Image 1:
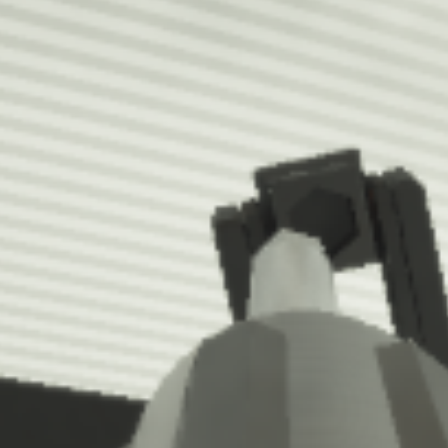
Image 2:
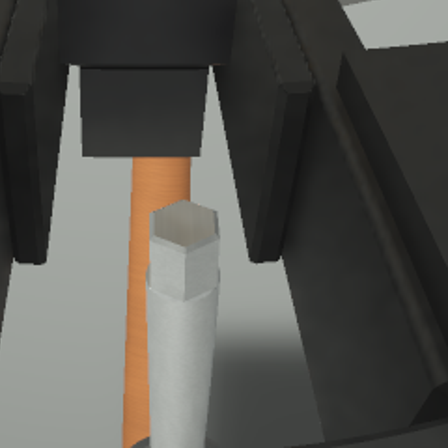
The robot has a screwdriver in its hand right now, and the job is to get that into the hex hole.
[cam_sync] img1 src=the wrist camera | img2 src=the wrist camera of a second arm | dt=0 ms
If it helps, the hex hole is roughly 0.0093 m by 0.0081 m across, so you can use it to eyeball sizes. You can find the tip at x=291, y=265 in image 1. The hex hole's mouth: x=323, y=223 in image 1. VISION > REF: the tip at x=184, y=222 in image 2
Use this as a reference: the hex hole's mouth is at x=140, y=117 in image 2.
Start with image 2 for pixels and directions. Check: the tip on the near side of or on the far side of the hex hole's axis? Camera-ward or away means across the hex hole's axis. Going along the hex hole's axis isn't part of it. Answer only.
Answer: Near side
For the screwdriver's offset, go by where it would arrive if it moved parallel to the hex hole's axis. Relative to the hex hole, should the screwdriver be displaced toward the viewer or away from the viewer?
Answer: Away from the viewer
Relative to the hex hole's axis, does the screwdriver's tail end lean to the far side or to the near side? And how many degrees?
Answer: 4° to the near side
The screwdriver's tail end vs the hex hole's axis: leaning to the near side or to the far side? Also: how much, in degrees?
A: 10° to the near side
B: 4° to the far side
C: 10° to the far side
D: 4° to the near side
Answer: D
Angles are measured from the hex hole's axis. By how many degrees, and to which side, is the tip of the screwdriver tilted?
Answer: 3° to the left
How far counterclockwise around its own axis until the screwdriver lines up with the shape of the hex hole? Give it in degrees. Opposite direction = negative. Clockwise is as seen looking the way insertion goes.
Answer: -2
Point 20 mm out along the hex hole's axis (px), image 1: x=333, y=234
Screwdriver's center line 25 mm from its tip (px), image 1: x=293, y=309
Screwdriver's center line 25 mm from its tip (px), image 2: x=181, y=337
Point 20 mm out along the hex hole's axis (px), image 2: x=136, y=231
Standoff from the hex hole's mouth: 14.6 mm
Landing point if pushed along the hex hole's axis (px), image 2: x=192, y=136
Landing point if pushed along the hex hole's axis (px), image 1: x=287, y=255
